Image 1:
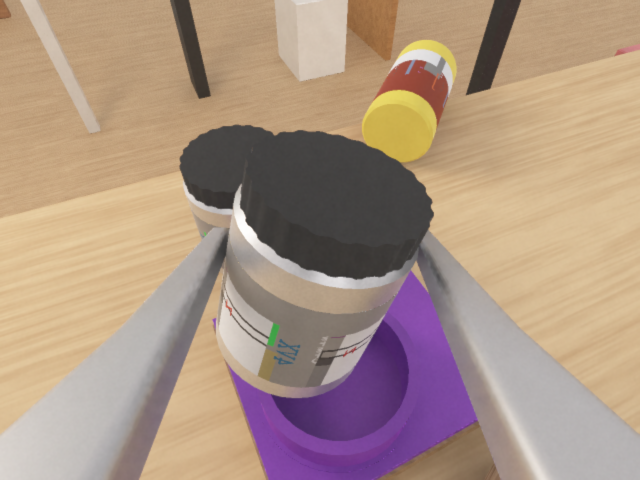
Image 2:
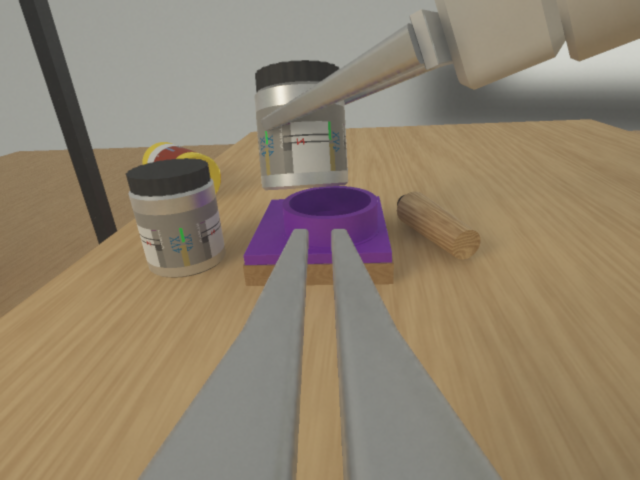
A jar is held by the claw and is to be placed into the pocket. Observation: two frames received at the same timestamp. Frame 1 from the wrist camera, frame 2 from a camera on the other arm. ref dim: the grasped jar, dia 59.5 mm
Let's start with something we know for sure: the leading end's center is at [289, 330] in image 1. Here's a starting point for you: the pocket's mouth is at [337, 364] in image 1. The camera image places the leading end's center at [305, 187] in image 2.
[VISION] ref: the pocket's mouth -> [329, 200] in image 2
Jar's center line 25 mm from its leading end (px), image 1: [303, 291]
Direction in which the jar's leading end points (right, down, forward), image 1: [-0.25, 0.73, 0.64]
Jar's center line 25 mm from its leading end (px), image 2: [303, 150]

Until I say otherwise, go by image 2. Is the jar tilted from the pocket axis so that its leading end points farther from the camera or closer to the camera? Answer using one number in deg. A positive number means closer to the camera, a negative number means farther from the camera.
+17

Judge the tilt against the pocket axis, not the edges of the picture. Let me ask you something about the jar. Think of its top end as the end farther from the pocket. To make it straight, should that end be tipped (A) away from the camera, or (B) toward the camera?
B
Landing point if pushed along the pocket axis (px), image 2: [306, 208]
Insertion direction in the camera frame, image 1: [0.00, 0.64, 0.77]
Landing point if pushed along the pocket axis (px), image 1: [291, 347]

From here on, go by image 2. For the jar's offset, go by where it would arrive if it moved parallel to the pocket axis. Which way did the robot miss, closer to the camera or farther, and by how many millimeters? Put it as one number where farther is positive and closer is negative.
-13 mm

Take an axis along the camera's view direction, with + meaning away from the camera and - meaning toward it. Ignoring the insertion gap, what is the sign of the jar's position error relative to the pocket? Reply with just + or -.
-
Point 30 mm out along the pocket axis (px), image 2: [328, 160]
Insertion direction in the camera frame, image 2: [0.05, 0.90, 0.43]

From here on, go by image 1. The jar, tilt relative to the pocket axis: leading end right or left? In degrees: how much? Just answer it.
15° left
